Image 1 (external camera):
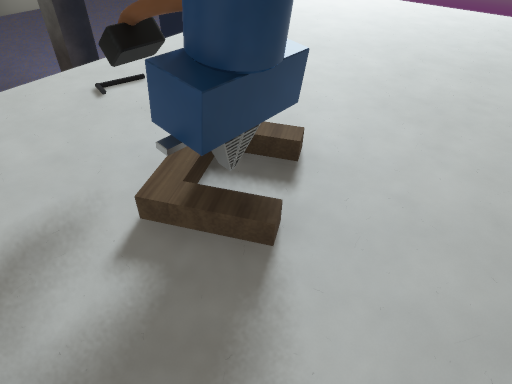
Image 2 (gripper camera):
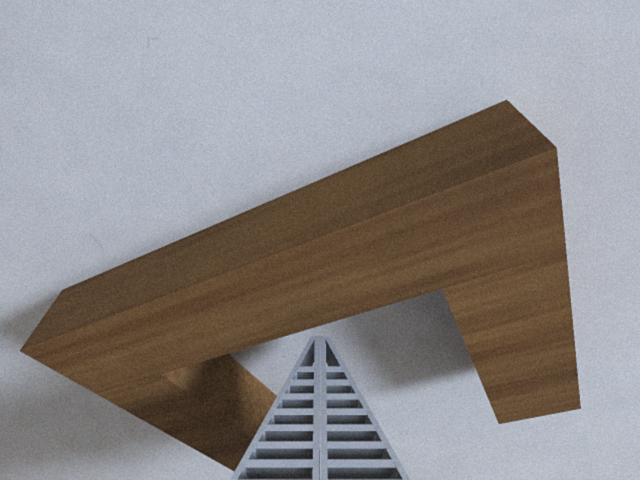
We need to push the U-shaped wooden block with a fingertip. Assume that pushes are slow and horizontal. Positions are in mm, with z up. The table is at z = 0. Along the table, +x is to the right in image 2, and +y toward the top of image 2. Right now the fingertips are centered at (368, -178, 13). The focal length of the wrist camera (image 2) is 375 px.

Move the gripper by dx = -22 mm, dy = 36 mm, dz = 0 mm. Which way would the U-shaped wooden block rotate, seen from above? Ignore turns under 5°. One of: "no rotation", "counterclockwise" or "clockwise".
no rotation

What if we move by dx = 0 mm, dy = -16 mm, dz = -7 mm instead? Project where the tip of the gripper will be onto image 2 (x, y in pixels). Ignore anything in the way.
(320, 356)
